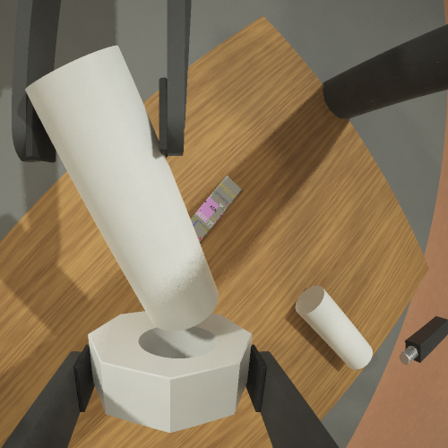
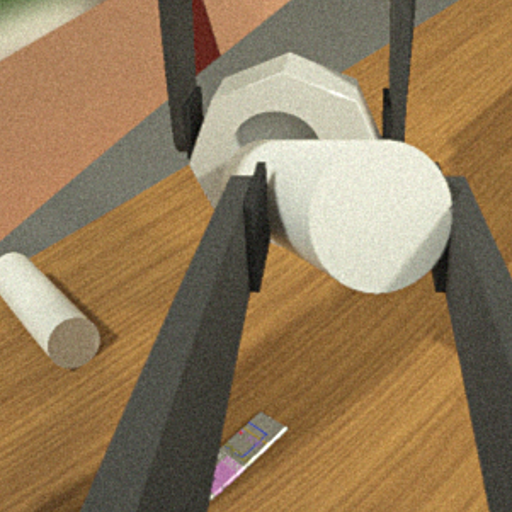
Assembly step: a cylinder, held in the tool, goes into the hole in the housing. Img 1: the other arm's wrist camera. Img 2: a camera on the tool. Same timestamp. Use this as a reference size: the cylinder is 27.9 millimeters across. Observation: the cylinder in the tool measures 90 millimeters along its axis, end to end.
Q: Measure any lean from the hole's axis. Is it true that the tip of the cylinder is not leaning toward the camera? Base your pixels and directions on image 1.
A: Yes

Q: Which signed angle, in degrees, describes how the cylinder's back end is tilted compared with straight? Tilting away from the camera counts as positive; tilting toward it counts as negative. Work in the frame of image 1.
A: -25°

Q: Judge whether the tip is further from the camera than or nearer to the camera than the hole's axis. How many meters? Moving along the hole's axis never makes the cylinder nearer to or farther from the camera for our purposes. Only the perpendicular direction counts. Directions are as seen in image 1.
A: further, 0.0041 m

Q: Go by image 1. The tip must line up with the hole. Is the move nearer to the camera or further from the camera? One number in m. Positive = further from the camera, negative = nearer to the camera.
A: -0.0041

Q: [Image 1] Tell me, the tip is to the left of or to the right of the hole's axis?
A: right

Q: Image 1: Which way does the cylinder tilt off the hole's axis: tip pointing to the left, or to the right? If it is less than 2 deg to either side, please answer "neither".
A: right

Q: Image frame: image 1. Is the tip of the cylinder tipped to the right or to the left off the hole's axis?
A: right
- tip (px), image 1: (183, 303)
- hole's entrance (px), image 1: (178, 339)
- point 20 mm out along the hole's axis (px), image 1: (178, 290)
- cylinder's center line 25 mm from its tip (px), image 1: (158, 251)
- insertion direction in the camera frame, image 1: [0.00, 0.98, 0.22]
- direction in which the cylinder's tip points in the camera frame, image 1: [0.35, 0.75, 0.56]
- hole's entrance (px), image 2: (276, 153)
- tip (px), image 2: (266, 184)
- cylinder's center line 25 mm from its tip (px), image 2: (287, 190)
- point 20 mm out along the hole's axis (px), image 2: (269, 182)
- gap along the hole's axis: 0.0136 m
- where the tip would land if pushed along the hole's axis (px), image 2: (271, 164)
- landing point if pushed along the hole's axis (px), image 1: (182, 335)
